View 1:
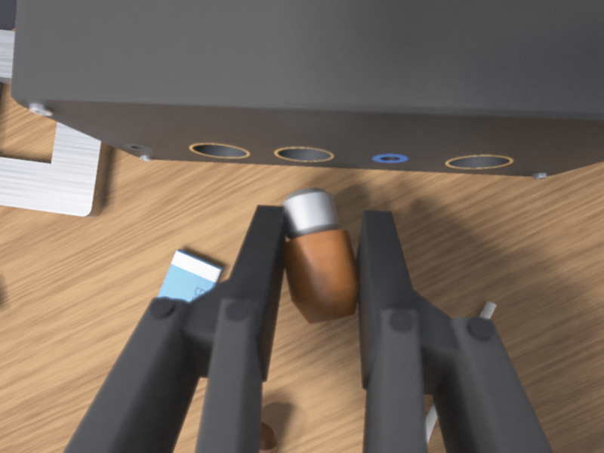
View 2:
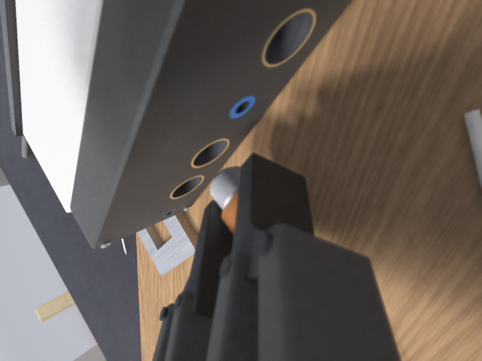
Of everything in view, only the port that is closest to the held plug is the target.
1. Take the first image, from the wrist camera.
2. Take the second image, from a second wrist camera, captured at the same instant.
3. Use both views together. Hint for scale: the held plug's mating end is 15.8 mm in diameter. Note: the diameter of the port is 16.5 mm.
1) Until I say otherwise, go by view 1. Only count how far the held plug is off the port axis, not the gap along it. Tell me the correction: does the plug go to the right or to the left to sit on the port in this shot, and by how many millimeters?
To the left, 0.9 millimeters

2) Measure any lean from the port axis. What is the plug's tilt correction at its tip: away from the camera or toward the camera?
The tip needs 11° toward the camera.

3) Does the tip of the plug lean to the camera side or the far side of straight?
It leans to the far side, by 11°.

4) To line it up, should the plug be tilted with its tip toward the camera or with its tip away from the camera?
Tilt it 11° with its tip toward the camera.

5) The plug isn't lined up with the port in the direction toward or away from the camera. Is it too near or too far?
Too near

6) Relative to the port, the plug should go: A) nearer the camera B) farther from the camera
B

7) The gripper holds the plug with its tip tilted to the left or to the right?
The tip is tilted to the left.

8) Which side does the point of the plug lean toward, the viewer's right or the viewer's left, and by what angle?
The viewer's left, 15°

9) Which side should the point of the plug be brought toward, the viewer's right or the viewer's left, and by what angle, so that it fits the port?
The viewer's right, 15°
